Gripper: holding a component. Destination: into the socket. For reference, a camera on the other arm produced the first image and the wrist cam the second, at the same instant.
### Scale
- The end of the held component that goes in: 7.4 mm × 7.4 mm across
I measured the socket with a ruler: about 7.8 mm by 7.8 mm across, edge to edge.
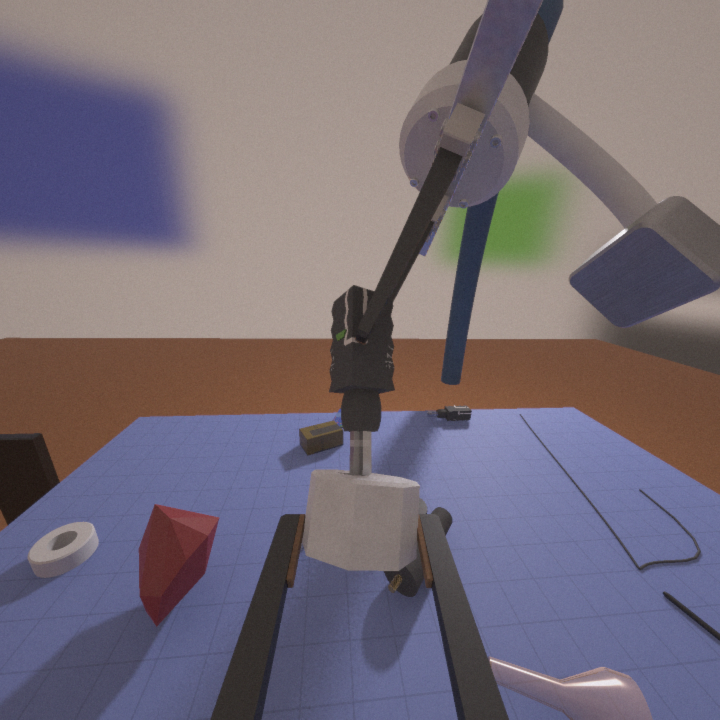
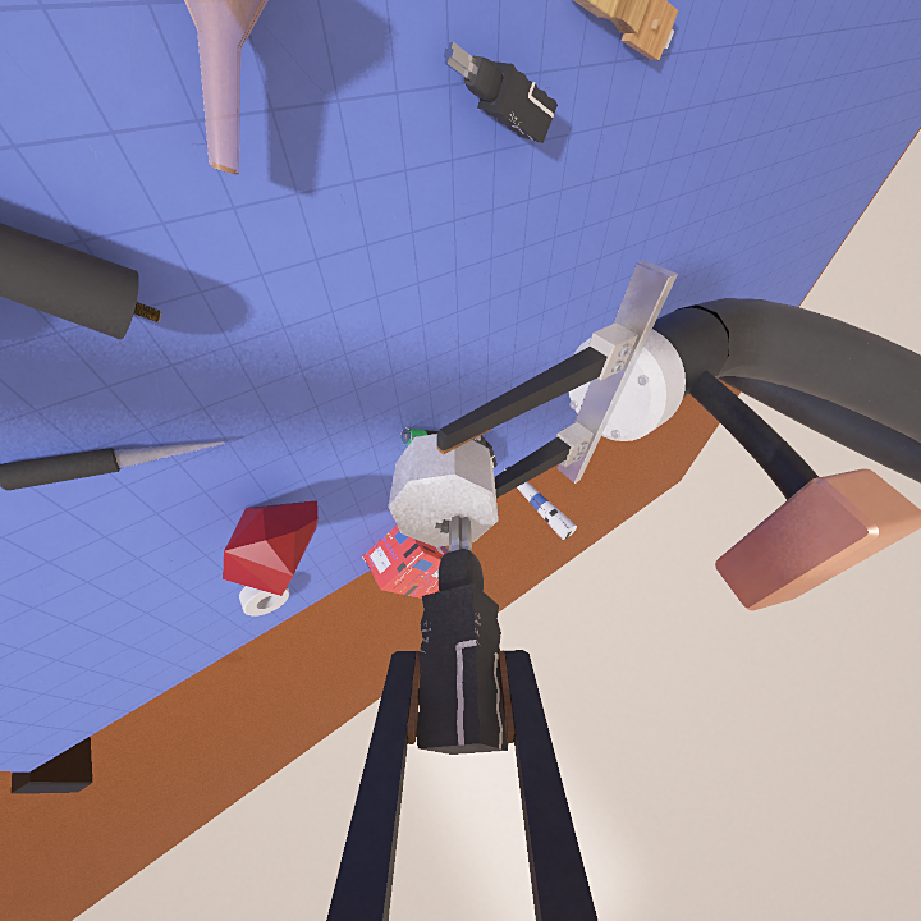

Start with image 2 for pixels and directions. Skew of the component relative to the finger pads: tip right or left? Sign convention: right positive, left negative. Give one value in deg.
-1
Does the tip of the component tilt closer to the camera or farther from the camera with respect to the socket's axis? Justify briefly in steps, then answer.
If it were straight, the component would be seen about 51° from end-on
It's seen about 56° from end-on
Its tail end leans 56 - 51 = 5° farther from the camera, so its tip points closer to the camera
Final answer: Closer
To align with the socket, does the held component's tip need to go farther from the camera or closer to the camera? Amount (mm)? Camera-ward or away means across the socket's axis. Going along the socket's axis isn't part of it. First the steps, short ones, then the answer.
Image 2: tip at x=459, y=520, socket at x=445, y=526
Image 1: tip at x=360, y=474, socket at x=348, y=473
Let g be the gap along the axis, d the offset away from image 2's camera, and s the offset to the right in image 2
s ≈ 5.1 mm
In image 2 it looks -2.2 mm out along the axis: 0.78 g + 0.62 d - 0.01 s = -2.2
In image 1 it looks 4.2 mm across the axis (right is positive): -1.0 d + 0.02 s = 4.2
Solving: g = 0.5 mm, d = -4.1 mm
Final answer: Farther, 4.1 mm
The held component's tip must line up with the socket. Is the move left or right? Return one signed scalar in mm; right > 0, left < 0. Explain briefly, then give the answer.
Tip at x=459, y=520, socket at x=445, y=526
Gap along the axis ≈ 0.5 mm
Pushed straight in, it lands at x=459, y=519
Its miss has a component of 13.9 px right
Scale that way ≈ 2.73 px/mm
Offset = 13.9 / 2.73 = 5.1 mm
Final answer: -5.1
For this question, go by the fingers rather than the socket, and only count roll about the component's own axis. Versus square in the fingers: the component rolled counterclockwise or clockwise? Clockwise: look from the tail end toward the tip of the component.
Counterclockwise
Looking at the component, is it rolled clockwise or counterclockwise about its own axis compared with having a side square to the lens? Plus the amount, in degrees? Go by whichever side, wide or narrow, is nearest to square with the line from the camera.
Counterclockwise, 27°
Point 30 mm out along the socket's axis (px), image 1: x=357, y=393
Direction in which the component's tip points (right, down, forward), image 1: [-0.01, 0.97, -0.24]
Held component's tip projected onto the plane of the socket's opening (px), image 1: x=360, y=476
